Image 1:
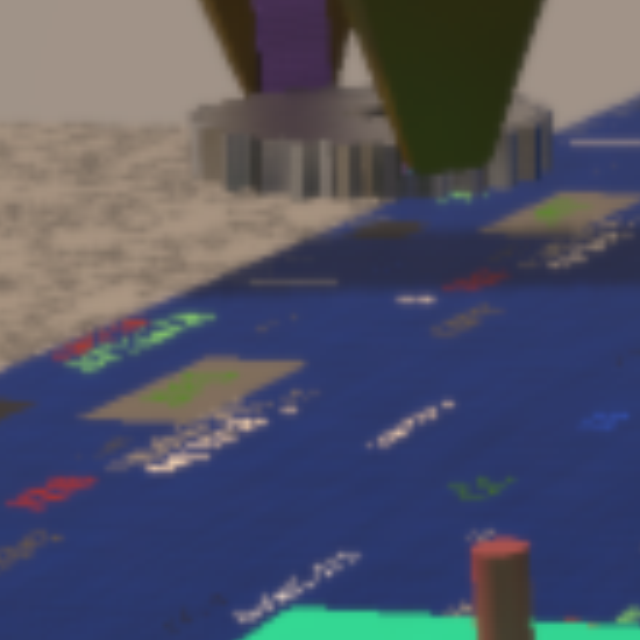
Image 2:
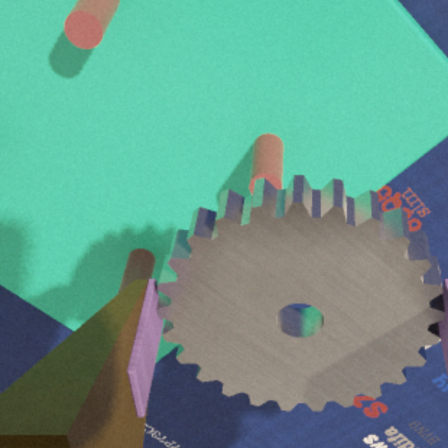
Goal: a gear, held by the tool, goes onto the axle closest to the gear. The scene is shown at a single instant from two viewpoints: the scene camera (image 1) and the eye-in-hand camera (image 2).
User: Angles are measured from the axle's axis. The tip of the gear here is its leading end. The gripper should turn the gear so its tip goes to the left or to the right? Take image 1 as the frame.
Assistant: So the tip goes to the right.
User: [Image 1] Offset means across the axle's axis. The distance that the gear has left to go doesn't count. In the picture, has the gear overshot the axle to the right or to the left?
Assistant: It has overshot to the left.
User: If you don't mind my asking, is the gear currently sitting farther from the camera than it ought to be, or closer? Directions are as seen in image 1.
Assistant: farther
